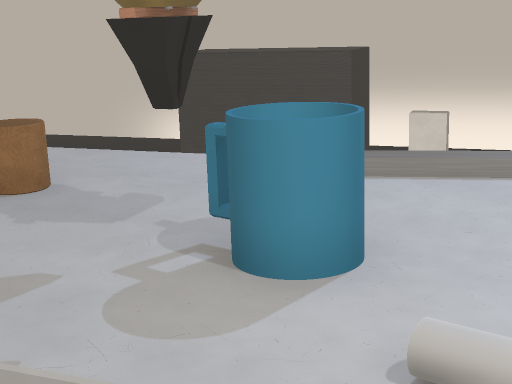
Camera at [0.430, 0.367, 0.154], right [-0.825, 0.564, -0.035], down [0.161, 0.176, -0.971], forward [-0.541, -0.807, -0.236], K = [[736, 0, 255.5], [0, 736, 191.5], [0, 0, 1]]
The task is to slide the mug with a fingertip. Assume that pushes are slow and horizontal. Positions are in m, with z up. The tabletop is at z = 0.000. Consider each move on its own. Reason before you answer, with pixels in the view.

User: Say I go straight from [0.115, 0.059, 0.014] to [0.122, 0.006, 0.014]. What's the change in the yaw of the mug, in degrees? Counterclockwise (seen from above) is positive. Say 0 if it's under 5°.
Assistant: Center of mass: [288, 195]
Path: [403, 241] to [338, 225]
Looking along the push, its line passes 0.036 m right of the center of mass.
Pushing on the right turns it counterclockwise.
Answer: 21

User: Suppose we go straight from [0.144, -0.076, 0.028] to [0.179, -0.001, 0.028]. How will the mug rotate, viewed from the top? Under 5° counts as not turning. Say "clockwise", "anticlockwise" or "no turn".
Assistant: Center of mass: [288, 195]
Path: [242, 188] to [262, 218]
Looking along the push, its line passes 0.019 m right of the center of mass.
Pushing on the right turns it counterclockwise.
Answer: anticlockwise
